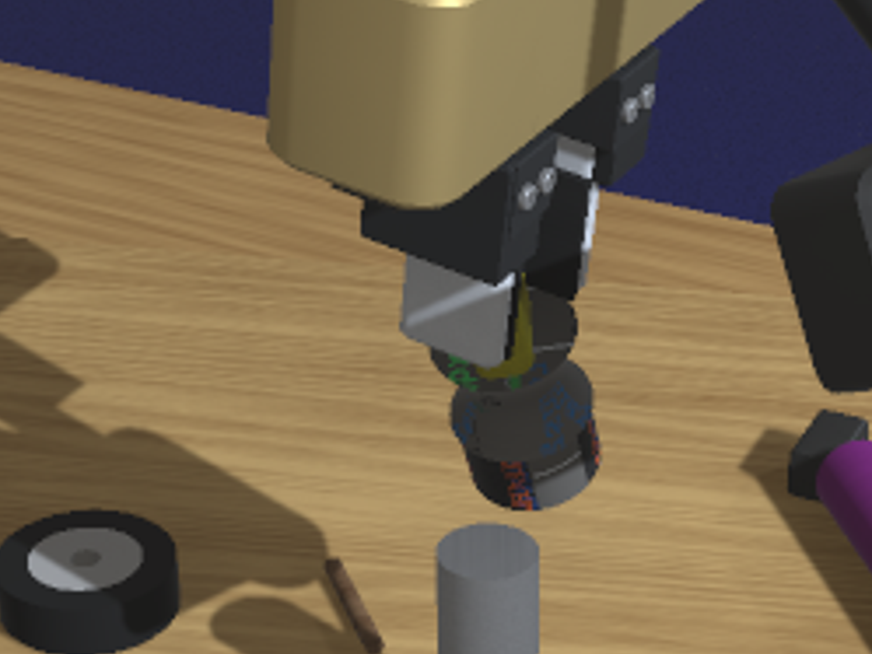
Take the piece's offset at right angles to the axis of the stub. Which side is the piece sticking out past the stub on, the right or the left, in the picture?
right
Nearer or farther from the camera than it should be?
farther
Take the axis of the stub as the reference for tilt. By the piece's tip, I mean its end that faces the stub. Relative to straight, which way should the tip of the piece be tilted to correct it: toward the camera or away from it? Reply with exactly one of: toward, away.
toward
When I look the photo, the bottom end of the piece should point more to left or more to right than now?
left
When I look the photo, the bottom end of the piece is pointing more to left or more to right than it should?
right
